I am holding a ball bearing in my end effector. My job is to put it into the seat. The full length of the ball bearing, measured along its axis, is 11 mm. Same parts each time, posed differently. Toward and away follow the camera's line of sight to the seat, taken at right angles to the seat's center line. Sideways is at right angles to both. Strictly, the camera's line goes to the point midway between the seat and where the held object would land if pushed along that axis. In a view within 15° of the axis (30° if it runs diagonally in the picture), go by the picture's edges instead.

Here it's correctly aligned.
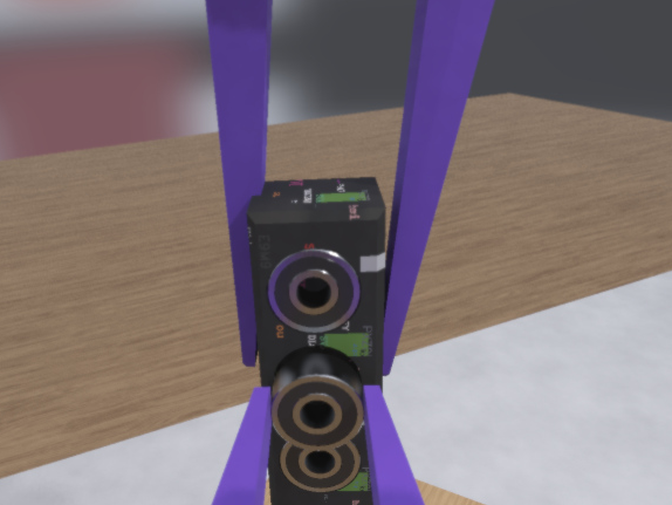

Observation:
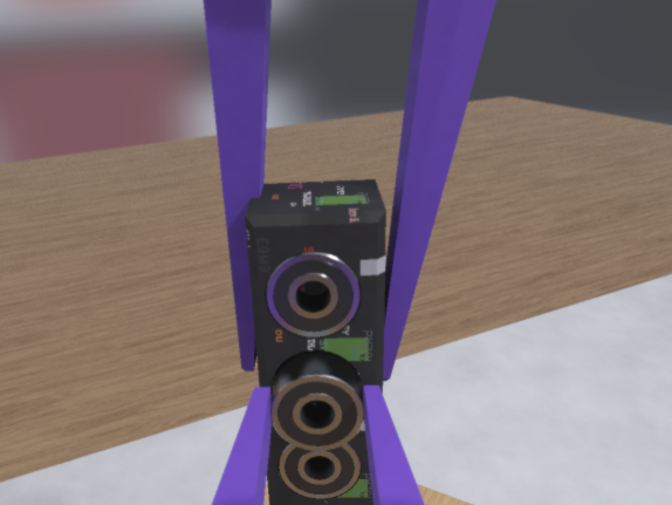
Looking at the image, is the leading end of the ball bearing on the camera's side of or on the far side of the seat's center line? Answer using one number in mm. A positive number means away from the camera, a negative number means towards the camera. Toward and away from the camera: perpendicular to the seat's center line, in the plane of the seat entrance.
0.0
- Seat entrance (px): (316, 388)
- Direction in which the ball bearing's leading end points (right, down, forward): [0.05, -0.42, 0.91]

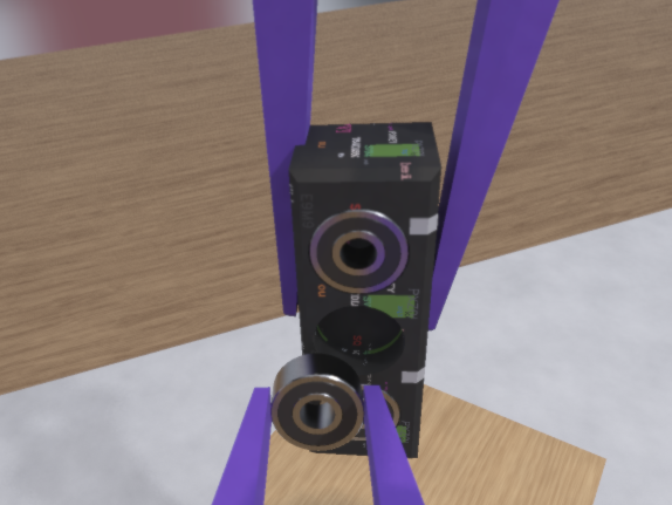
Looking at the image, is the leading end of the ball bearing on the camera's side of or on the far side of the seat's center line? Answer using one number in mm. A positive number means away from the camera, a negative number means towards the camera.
12.4
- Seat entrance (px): (358, 341)
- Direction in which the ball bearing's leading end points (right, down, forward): [0.05, -0.42, 0.91]

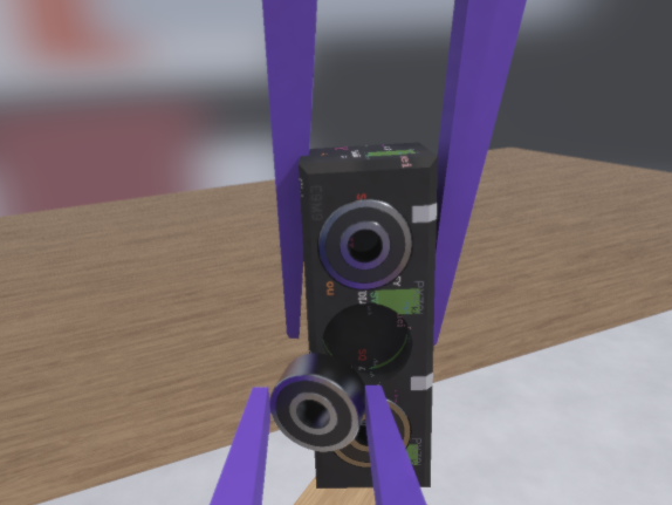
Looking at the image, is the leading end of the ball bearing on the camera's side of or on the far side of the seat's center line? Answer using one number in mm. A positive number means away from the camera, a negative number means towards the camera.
10.9
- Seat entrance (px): (366, 344)
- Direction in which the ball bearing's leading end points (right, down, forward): [0.34, -0.40, 0.85]

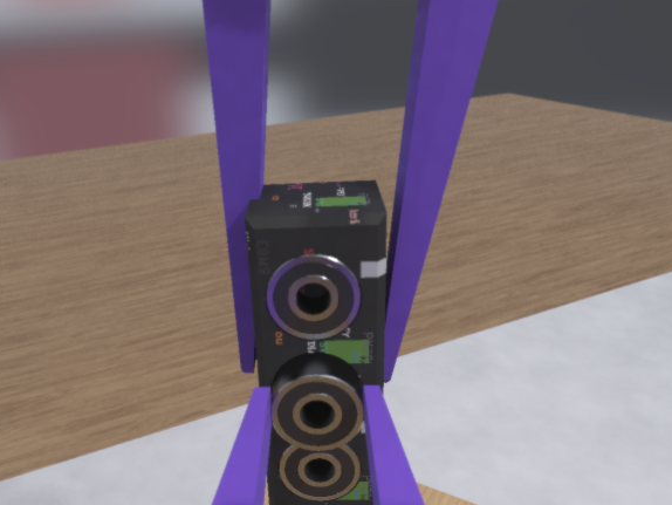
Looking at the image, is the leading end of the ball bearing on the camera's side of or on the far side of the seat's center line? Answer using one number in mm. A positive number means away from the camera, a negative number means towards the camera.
0.0
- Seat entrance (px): (316, 390)
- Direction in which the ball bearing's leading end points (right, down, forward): [0.05, -0.42, 0.91]

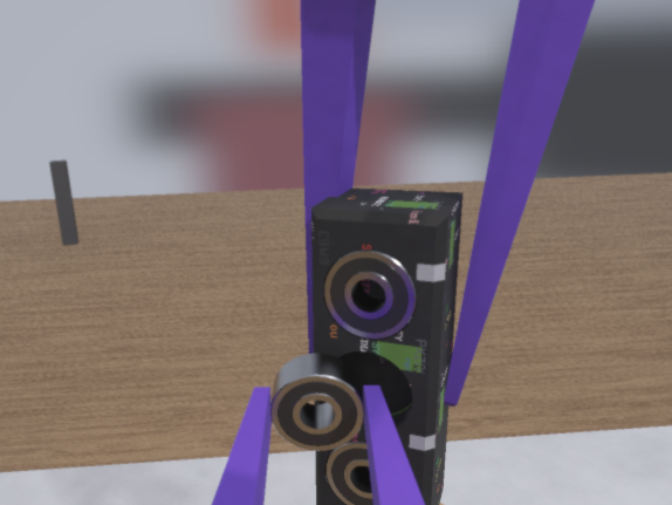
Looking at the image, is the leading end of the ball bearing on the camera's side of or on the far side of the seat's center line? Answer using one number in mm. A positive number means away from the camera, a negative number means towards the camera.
5.7
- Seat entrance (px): (366, 392)
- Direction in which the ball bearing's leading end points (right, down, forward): [0.05, -0.42, 0.91]

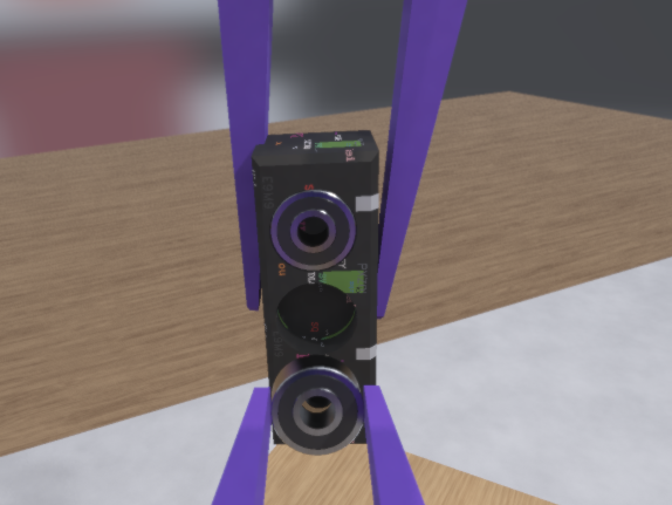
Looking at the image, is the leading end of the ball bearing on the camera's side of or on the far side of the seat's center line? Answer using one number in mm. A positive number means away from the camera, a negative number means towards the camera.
11.8
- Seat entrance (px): (316, 319)
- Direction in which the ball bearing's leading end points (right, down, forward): [0.01, -0.19, 0.98]

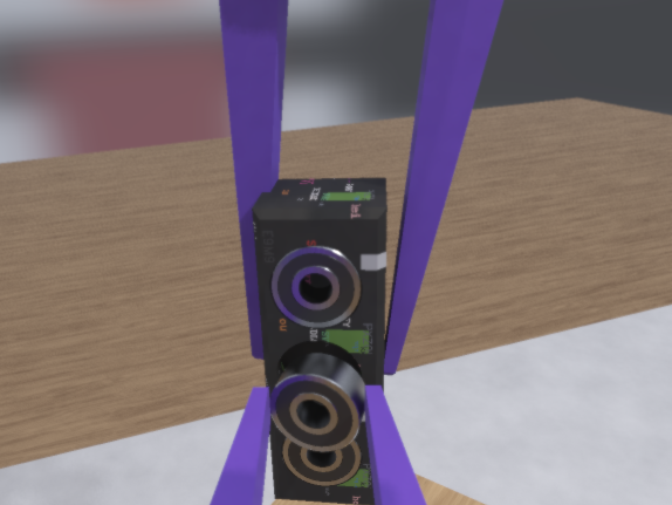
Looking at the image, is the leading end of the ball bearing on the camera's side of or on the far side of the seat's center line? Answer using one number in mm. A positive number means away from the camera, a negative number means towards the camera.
-1.0
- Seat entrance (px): (318, 377)
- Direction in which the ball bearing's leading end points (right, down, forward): [0.31, -0.40, 0.86]
